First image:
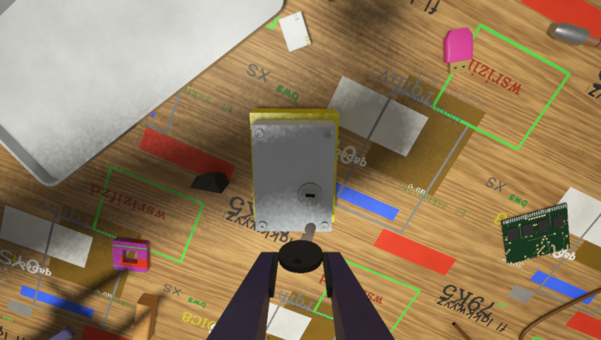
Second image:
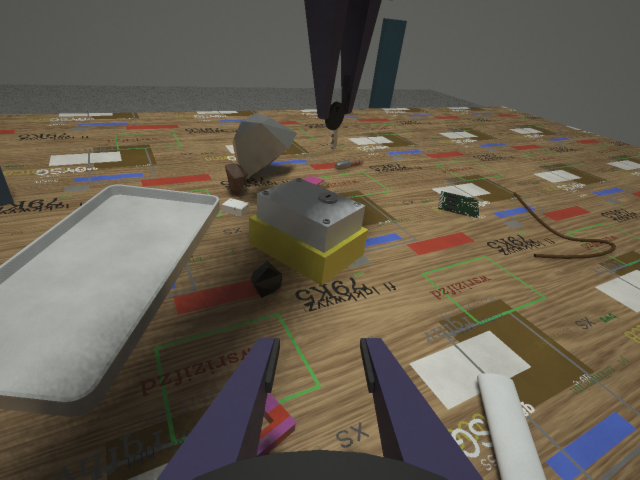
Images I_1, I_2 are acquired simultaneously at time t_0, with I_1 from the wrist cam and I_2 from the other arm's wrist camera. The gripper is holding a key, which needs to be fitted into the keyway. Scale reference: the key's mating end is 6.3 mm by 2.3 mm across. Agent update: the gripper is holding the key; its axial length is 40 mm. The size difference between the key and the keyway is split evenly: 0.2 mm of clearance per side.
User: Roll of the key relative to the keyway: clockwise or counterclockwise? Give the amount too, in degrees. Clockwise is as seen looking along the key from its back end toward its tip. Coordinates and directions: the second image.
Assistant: Can't tell exactly from this view: somewhere between 20° clockwise and 8° counterclockwise. A closer look or another angle would help.

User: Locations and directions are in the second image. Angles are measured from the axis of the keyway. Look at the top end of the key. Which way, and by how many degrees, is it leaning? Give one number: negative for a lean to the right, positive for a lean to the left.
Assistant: +4°

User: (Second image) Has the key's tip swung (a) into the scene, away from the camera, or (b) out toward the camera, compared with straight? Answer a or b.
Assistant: a

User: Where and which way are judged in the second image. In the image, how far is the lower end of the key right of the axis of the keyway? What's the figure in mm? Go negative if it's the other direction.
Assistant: -1
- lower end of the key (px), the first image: (311, 224)
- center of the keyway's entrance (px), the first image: (310, 195)
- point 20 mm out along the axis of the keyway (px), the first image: (311, 207)
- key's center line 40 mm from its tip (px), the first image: (295, 270)
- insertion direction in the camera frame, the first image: [0.00, -0.31, 0.95]
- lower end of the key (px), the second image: (333, 148)
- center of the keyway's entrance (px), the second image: (328, 196)
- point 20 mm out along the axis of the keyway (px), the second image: (330, 175)
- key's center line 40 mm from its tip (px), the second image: (335, 102)
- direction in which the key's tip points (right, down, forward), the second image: [-0.02, 0.71, 0.70]
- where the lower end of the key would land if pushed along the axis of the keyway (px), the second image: (327, 196)
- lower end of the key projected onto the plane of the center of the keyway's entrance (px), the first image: (309, 195)
